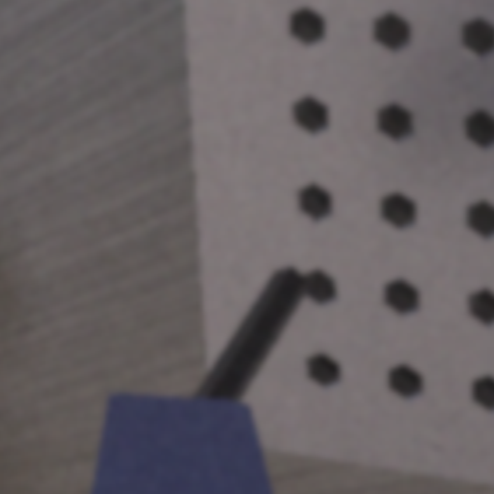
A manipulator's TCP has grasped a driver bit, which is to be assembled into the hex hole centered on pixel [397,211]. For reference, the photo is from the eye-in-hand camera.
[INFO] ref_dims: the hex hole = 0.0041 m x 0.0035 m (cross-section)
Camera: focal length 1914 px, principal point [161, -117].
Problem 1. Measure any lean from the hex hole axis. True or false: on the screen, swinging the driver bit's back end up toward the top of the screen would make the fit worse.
False
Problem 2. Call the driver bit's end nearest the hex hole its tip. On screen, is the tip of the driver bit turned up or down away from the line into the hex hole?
up
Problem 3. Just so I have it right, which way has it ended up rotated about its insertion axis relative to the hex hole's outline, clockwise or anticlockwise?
Clockwise
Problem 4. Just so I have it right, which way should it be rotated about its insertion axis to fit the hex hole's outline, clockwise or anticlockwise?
Anticlockwise
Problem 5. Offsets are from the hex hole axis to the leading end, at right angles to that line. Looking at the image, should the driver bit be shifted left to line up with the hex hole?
No
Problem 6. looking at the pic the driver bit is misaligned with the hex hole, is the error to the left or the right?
to the left
